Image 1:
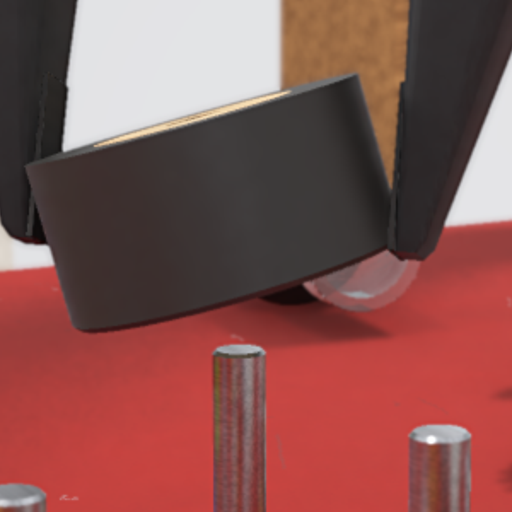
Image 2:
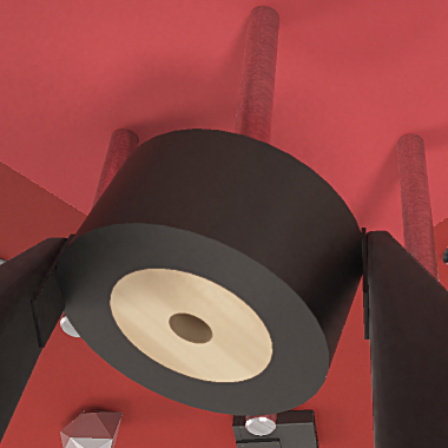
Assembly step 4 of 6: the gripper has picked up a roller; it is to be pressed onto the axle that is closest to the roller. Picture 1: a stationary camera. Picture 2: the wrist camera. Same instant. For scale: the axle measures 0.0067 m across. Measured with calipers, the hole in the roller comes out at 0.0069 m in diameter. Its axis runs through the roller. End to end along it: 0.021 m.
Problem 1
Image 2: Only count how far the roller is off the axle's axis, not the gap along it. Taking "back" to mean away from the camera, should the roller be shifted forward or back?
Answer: back
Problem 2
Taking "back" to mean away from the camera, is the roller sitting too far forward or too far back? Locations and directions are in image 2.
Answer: too far forward
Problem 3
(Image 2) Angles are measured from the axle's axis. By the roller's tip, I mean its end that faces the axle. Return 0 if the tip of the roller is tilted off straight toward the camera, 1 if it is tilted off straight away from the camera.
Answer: 0
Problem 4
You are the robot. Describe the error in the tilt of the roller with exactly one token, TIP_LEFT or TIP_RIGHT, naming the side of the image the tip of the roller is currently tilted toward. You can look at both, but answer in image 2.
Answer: TIP_RIGHT
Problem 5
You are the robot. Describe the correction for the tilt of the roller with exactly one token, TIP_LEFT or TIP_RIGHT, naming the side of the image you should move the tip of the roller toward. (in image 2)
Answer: TIP_LEFT
